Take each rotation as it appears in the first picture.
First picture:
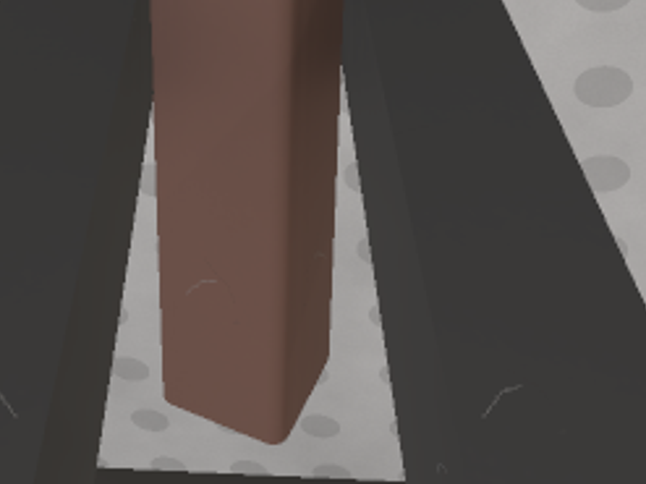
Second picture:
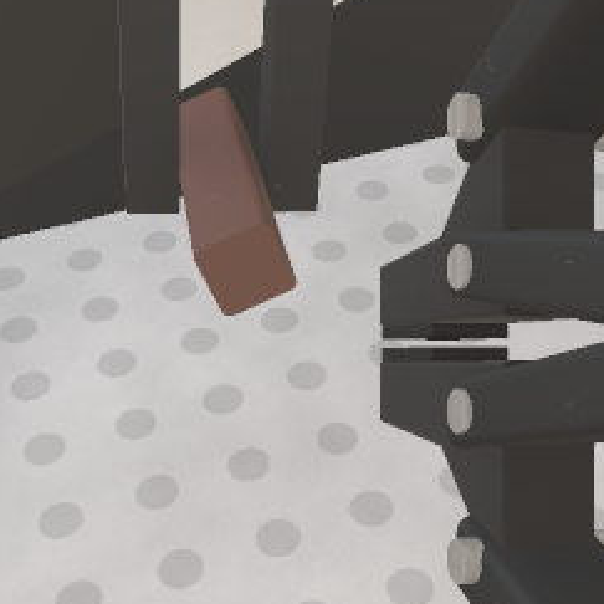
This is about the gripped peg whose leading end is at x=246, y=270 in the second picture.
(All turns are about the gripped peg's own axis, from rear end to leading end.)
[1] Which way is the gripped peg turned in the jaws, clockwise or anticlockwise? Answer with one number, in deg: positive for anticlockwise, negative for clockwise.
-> -26
